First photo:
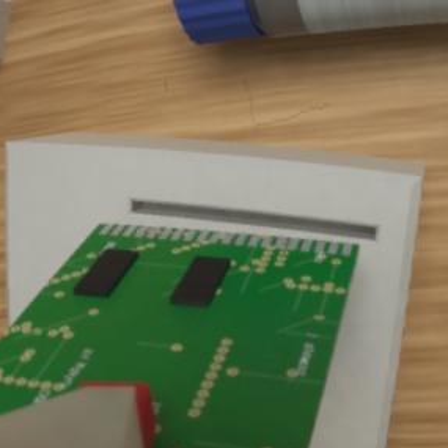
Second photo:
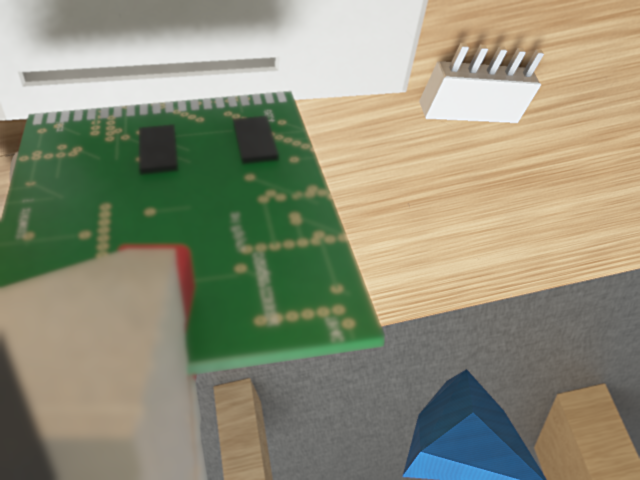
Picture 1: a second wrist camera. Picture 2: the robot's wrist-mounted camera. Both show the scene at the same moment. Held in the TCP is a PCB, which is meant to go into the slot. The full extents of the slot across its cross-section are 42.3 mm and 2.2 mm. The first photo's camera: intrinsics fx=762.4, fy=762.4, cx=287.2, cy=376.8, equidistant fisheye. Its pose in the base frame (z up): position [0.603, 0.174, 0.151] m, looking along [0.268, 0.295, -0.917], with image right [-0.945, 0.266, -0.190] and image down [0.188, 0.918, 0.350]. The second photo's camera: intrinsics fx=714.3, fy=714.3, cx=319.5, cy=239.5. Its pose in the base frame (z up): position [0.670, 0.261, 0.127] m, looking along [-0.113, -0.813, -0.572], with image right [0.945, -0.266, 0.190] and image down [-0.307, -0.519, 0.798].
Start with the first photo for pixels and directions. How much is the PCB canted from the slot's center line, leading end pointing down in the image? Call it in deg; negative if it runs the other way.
-16
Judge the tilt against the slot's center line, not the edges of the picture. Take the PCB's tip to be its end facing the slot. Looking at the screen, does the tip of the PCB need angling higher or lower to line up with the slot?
Lower
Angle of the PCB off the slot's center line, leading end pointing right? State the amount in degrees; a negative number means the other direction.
1
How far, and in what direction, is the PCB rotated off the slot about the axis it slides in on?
2 degrees counterclockwise
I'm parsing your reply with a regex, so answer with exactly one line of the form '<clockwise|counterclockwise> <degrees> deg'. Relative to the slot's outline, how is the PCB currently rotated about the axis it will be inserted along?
counterclockwise 2 deg
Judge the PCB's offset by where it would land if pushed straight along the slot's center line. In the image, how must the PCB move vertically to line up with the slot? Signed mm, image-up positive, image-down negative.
+1.1 mm
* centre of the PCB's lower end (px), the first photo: (224, 235)
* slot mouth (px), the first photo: (248, 219)
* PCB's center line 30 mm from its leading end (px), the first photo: (160, 346)
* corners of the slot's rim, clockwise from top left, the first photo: (130, 200), (376, 227), (375, 241), (129, 213)
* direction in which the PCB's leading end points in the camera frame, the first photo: [0.20, -0.60, 0.78]
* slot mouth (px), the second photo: (153, 71)
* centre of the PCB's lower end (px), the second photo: (164, 105)
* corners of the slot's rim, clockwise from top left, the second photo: (21, 73), (276, 58), (275, 68), (25, 84)
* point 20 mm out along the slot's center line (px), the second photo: (161, 156)
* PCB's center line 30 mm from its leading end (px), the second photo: (170, 210)
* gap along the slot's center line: 10.0 mm
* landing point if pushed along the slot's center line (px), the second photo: (160, 65)
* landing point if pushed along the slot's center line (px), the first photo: (240, 225)
